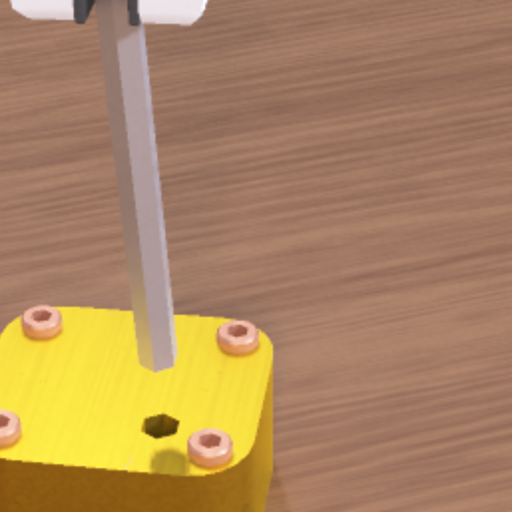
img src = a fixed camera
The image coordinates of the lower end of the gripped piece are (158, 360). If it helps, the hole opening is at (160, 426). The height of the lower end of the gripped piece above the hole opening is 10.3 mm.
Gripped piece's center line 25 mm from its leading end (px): (141, 213)
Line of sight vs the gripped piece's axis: 47.4 deg
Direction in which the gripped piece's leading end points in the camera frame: [0.12, 0.75, 0.65]
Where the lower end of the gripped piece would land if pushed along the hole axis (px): (161, 421)
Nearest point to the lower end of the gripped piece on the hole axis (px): (157, 364)

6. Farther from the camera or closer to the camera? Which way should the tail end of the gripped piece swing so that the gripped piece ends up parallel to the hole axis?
Farther
